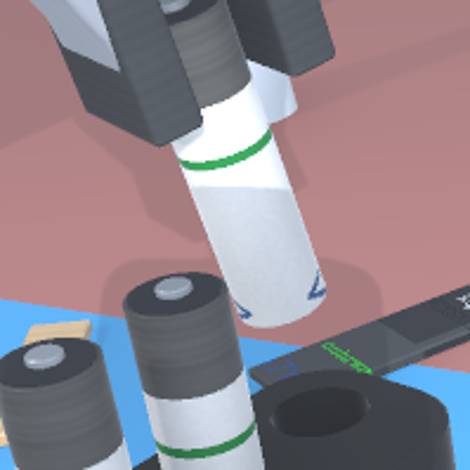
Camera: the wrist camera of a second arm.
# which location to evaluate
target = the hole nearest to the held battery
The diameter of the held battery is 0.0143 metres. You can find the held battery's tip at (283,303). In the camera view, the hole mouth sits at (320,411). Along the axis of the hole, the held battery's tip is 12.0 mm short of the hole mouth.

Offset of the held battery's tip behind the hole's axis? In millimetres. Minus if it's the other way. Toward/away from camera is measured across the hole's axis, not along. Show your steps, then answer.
Bottom at (283,303), hole at (320,411)
Gap along the axis ≈ 12.0 mm
Pushed straight in, it lands at (295,370)
Its miss has a component of 45.0 px away from the viewer
Scale that way ≈ 2.98 px/mm
Offset = 45.0 / 2.98 = 15.1 mm
Answer: +15.1
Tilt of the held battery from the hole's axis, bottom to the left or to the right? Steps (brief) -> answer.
Bottom at (283,303)
30 mm back along its center line: (220,134)
If it were straight, that would be at (249,122)
The difference has a component of 30.6 px to the left
At about 6.85 px/mm, that's 30.6 / 6.85 = 4.5 mm
Its tail end leans asin(4.5 / 30) = 9° that way, so its bottom points to the right
Answer: right
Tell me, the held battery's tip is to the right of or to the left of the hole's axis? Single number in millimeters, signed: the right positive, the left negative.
-2.5
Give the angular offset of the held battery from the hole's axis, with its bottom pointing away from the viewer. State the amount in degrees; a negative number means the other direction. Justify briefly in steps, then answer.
If it were straight, the held battery would be seen about 65° from end-on
It's seen about 62° from end-on
Its tail end leans 65 - 62 = 3° toward the viewer, so its bottom points away from the viewer
Answer: +3
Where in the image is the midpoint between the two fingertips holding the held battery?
(211,84)
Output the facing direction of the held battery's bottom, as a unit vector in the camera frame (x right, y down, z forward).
[0.22, 0.79, 0.58]
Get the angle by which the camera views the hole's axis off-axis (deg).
61°
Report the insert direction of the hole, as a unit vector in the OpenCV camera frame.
[0.09, 0.86, 0.51]
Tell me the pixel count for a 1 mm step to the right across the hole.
6.6
